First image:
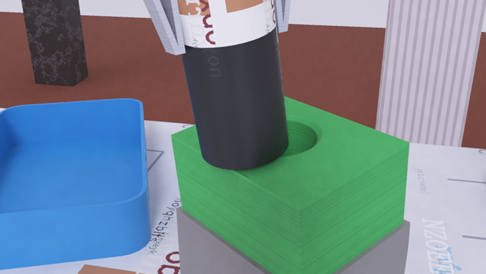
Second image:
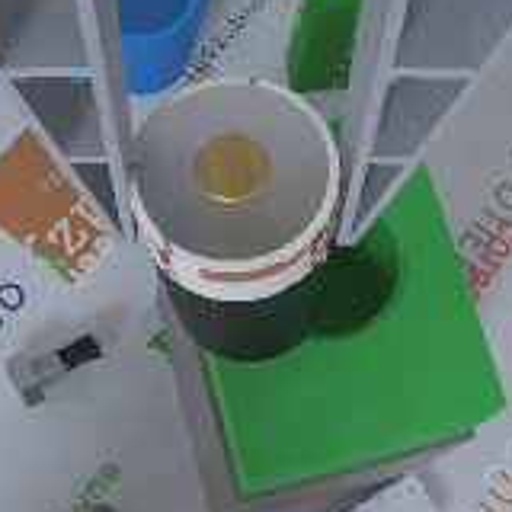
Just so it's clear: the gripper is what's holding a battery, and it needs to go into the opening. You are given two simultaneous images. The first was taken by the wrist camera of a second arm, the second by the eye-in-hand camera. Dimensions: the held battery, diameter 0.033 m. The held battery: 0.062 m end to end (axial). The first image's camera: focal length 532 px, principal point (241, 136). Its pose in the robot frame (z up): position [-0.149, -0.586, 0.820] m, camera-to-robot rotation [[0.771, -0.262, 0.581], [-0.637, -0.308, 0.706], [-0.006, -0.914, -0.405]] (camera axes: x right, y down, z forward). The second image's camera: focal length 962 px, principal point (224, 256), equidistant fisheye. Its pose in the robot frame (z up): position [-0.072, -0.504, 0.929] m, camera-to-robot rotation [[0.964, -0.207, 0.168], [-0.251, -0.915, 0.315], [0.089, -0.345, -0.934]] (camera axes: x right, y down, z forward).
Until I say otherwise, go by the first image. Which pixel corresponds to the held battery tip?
(245, 146)
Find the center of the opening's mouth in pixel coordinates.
(274, 134)
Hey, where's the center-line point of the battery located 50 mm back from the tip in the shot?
(224, 16)
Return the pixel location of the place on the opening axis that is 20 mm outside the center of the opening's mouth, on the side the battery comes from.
(272, 87)
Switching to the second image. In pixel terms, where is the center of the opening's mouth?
(324, 257)
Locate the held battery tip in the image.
(249, 286)
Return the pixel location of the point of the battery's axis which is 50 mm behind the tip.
(236, 196)
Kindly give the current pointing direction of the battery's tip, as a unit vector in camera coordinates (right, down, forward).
[0.07, 0.33, 0.94]
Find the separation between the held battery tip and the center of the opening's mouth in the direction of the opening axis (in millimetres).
2.8 mm
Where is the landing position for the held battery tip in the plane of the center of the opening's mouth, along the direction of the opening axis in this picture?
(249, 290)
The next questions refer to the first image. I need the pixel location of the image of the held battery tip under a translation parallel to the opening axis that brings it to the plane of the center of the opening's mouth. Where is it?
(245, 153)
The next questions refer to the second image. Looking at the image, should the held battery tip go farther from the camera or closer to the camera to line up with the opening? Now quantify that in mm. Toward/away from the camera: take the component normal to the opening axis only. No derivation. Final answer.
Farther, 10.9 mm
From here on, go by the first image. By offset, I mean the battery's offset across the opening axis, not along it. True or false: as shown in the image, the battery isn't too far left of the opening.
False
